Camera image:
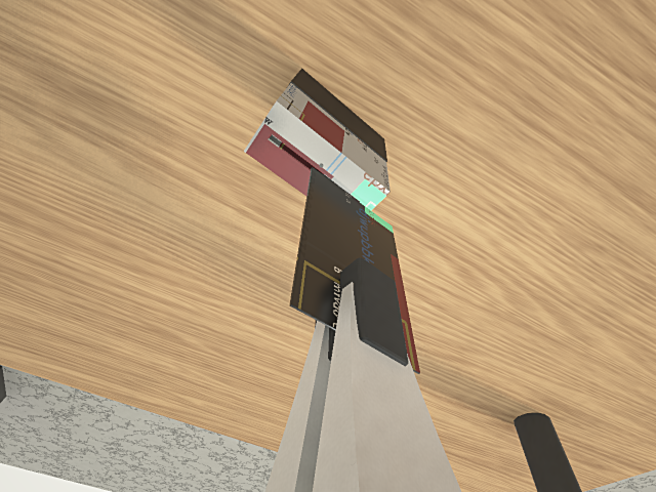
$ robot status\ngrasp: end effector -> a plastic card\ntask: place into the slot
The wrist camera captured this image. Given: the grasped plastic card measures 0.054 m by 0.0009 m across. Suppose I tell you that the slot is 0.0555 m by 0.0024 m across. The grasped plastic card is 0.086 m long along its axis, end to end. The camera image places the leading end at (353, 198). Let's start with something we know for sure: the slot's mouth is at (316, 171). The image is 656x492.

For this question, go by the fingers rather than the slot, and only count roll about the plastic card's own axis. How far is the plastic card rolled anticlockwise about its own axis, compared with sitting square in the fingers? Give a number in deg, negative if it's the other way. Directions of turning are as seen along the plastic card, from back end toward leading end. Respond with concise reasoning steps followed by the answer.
Across its leading end, its midline runs from (313, 169) to (389, 225)
Square in the fingers, that would run from (314, 167) to (388, 226)
So it's rolled about 2° anticlockwise
Answer: +2
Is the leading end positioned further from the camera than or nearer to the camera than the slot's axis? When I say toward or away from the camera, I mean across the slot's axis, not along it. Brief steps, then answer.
Leading end at (353, 198), slot at (316, 171)
Gap along the axis ≈ 5.5 mm
Pushed straight in, it lands at (354, 193)
Its miss has a component of 15.9 px further from the camera
Scale that way ≈ 1.77 px/mm
Offset = 15.9 / 1.77 = 9.0 mm
Answer: further
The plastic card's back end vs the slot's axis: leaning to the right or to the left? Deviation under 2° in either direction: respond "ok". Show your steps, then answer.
Leading end at (353, 198)
30 mm back along its center line: (355, 234)
If it were straight, that would be at (352, 231)
The difference has a component of 3.9 px to the right
At about 2.28 px/mm, that's 3.9 / 2.28 = 1.7 mm
Its back end leans asin(1.7 / 30) = 3° that way, so its leading end points to the left
Answer: right
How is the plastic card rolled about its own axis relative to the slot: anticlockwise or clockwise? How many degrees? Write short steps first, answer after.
Across its leading end, its midline runs from (313, 169) to (389, 225)
Matched to the slot, that would run from (313, 169) to (390, 224)
So it's rolled about 1° clockwise
Answer: clockwise, 1°
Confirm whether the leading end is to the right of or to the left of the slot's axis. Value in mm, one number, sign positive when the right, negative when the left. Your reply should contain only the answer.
+21.0
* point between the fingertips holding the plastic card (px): (355, 286)
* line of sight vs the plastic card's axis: 31°
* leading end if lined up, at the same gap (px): (314, 176)
